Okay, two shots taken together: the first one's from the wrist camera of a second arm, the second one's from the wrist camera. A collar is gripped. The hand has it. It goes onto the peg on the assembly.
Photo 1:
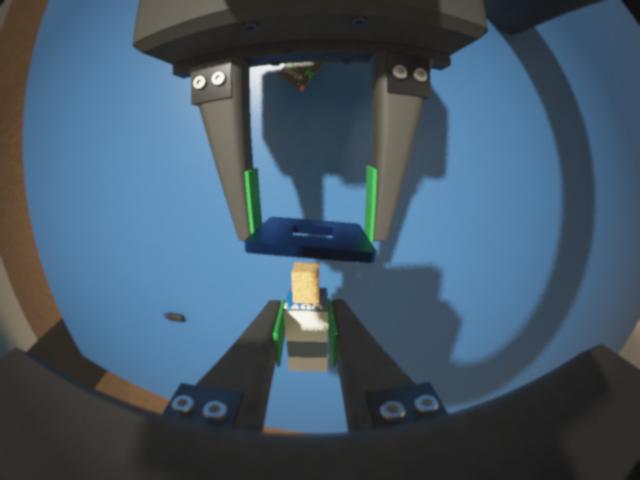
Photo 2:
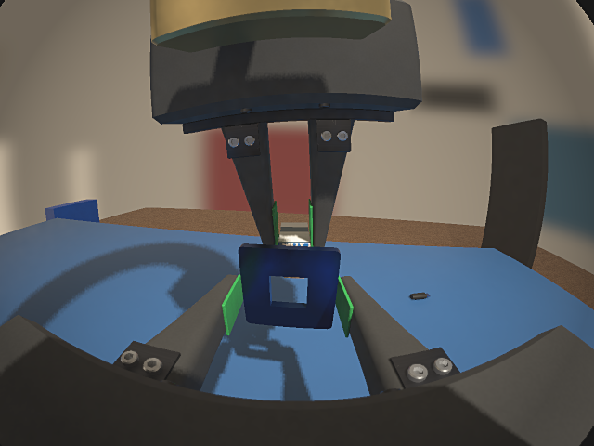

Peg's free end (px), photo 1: (306, 267)
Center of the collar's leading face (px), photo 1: (312, 240)
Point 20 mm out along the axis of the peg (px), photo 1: (304, 221)
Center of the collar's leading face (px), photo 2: (289, 287)
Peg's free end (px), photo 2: (294, 269)
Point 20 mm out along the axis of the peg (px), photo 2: (294, 290)
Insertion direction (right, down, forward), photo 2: [0.02, -0.31, 0.95]
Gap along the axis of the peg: 10.8 mm
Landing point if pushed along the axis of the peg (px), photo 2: (289, 277)
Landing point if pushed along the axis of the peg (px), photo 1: (312, 263)

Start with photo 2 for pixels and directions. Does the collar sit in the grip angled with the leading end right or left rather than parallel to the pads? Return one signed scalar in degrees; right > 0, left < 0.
5

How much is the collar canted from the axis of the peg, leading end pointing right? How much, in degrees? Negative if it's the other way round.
5

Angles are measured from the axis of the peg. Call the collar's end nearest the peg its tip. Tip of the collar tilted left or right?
Right

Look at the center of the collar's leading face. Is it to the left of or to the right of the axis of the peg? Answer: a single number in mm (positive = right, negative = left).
-2.5

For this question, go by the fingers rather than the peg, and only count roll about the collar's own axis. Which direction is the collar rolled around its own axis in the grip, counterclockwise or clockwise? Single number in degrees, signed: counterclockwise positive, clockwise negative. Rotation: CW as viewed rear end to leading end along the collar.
0

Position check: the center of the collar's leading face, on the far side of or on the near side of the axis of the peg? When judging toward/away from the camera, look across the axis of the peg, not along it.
Far side
